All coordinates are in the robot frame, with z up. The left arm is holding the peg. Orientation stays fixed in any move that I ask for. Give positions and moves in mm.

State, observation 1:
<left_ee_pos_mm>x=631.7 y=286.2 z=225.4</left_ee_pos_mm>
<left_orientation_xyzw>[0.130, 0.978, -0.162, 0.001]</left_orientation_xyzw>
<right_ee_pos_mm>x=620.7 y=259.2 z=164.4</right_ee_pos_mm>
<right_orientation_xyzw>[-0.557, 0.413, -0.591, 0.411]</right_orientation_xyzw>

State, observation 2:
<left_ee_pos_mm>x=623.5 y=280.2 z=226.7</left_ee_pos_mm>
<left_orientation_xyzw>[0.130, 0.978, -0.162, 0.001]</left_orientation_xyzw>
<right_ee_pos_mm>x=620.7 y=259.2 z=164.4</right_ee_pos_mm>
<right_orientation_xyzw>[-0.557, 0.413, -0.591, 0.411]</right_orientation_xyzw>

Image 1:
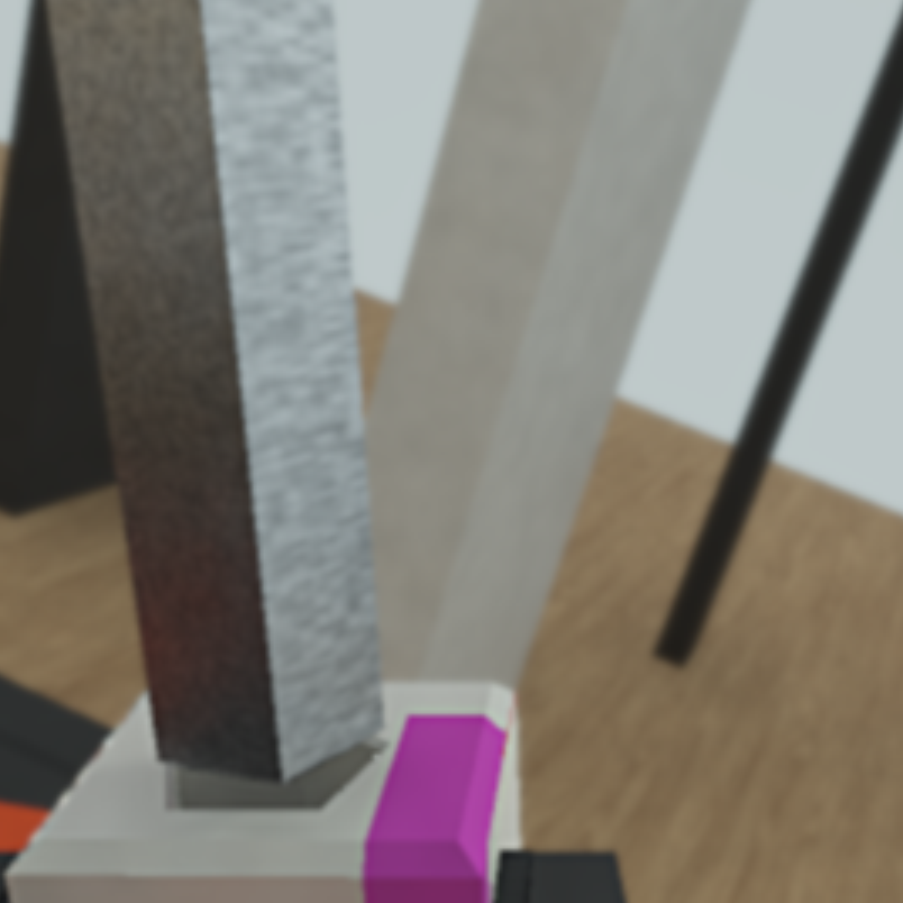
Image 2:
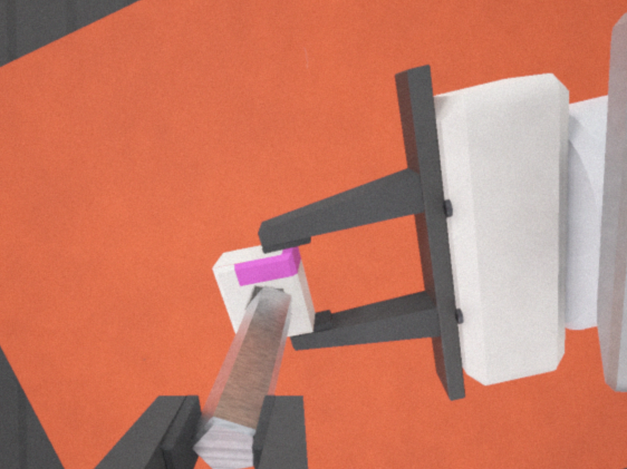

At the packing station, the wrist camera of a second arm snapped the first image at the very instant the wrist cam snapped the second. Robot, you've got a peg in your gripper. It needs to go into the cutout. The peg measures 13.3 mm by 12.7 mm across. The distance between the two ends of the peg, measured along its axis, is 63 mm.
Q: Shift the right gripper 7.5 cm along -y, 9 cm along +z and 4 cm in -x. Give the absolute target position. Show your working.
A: Now at x=620.7 y=259.2 z=164.4
Move by x=-40.0 y=-75.0 z=90.0
x: 620.7 - 40.0 = 580.7
y: 259.2 - 75.0 = 184.2
z: 164.4 + 90.0 = 254.4
Answer: x=580.7 y=184.2 z=254.4
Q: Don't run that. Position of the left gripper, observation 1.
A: x=631.7 y=286.2 z=225.4
